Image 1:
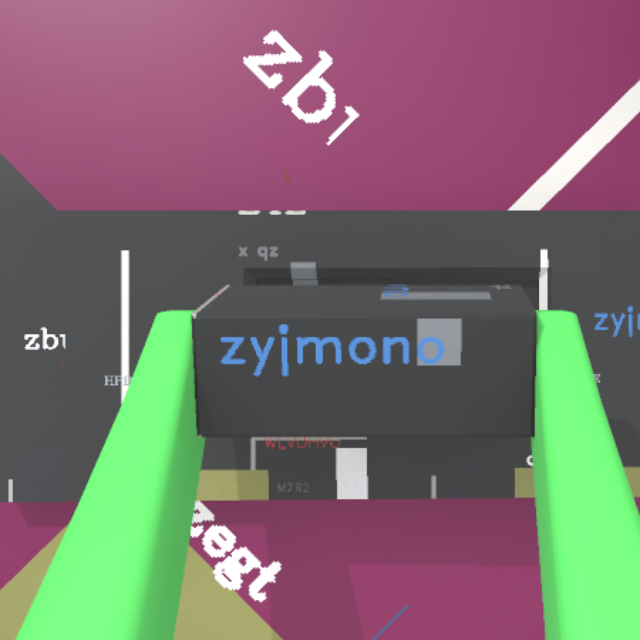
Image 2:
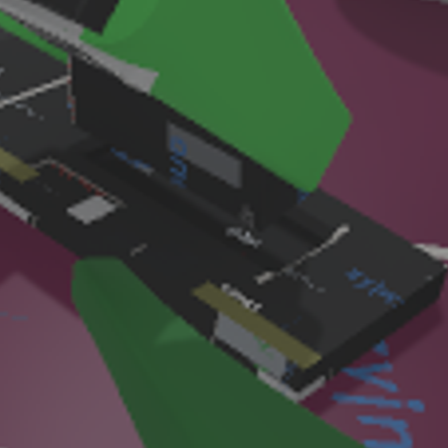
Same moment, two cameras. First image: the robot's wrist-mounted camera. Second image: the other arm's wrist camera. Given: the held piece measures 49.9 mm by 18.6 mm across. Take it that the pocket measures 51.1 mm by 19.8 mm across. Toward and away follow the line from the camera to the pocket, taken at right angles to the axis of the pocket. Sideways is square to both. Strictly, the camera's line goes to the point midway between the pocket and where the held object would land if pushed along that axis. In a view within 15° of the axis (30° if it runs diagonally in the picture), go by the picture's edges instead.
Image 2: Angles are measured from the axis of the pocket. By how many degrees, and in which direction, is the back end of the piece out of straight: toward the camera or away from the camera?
9°, toward the camera
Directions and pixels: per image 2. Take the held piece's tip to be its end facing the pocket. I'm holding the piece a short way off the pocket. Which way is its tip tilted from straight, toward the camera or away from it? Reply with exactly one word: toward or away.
away
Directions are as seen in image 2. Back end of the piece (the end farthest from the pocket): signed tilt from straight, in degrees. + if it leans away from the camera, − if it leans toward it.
-9°
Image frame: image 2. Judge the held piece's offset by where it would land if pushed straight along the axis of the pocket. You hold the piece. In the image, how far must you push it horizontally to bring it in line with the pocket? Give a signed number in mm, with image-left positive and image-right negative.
-3.6 mm
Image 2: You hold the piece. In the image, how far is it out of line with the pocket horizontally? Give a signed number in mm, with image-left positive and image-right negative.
+3.6 mm
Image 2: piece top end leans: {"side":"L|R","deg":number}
{"side":"L","deg":8}
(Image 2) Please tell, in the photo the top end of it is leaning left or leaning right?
left
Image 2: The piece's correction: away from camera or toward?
Toward the camera.
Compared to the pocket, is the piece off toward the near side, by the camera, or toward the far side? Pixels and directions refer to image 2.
Toward the far side, 1.9 mm.
